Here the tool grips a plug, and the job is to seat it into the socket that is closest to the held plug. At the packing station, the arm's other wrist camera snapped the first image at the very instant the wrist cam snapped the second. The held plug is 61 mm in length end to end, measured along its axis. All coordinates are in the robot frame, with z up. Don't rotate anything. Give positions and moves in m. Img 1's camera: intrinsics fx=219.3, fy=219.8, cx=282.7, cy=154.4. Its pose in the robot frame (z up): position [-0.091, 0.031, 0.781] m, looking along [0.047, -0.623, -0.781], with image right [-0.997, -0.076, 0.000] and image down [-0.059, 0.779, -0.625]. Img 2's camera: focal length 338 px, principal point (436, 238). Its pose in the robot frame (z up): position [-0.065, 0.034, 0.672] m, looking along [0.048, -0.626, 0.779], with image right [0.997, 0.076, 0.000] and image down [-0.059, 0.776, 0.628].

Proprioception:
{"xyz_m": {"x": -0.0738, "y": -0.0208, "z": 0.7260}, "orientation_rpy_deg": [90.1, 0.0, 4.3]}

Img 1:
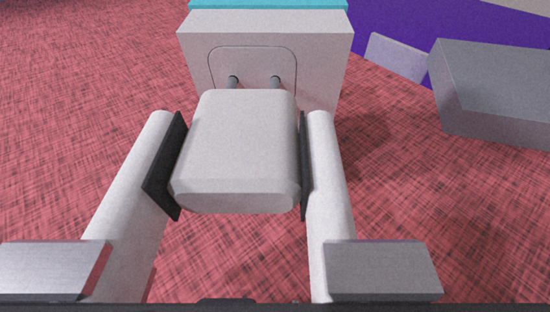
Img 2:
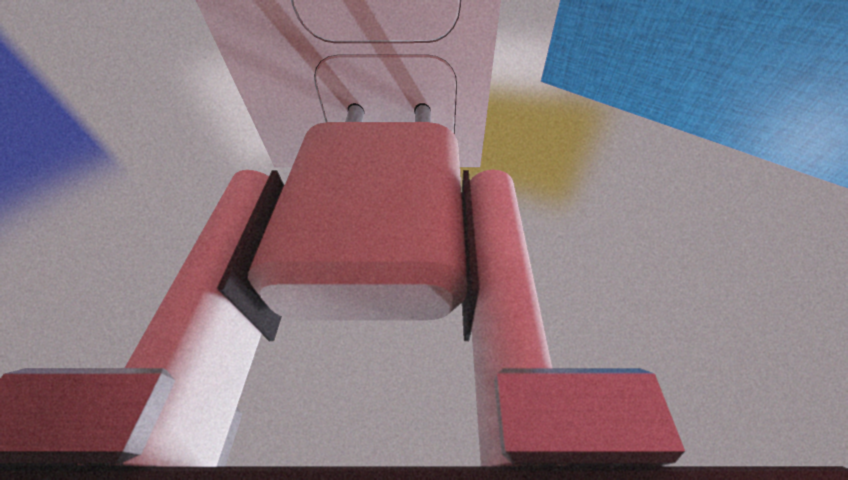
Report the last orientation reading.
[90.1, 0.0, 4.3]

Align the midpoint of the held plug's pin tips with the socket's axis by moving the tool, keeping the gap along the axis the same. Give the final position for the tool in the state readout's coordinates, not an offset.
{"x": -0.0740, "y": -0.0208, "z": 0.7259}
